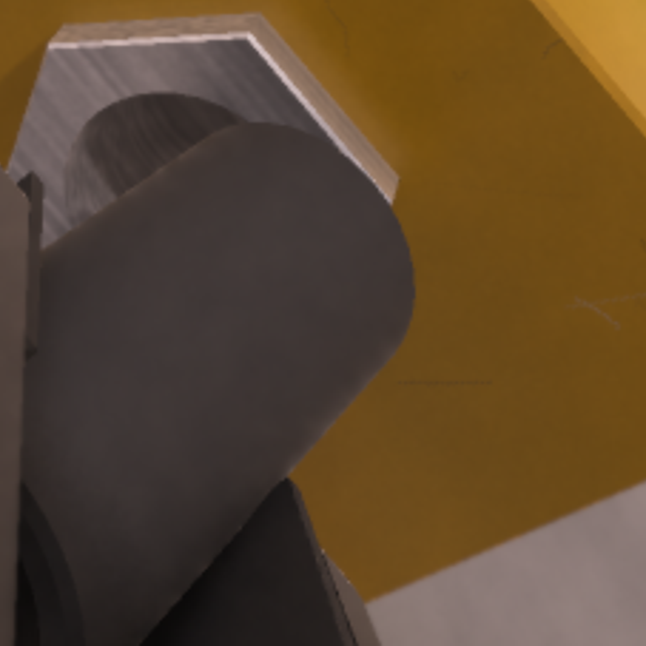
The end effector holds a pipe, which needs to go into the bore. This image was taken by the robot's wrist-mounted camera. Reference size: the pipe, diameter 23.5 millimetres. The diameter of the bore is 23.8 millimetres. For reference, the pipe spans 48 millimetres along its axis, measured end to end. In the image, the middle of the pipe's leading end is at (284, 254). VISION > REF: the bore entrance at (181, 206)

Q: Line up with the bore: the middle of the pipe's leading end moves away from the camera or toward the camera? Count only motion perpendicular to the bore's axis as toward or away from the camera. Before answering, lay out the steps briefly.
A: Tip at (284, 254), bore at (181, 206)
Gap along the axis ≈ 9.0 mm
Pushed straight in, it lands at (305, 199)
Its miss has a component of 61.9 px toward the camera
Scale that way ≈ 9.04 px/mm
Offset = 61.9 / 9.04 = 6.8 mm
Answer: Away
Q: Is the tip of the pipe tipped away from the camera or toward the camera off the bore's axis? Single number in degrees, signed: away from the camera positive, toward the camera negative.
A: 0
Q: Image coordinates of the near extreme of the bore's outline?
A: (224, 107)
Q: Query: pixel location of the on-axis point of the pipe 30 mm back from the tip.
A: (88, 427)
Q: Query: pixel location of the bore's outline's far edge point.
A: (141, 299)
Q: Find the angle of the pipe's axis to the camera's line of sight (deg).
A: 38 deg
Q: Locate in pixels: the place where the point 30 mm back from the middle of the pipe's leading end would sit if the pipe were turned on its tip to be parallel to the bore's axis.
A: (191, 499)
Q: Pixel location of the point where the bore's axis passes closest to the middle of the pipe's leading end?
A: (154, 259)
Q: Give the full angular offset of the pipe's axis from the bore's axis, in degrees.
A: 16 deg
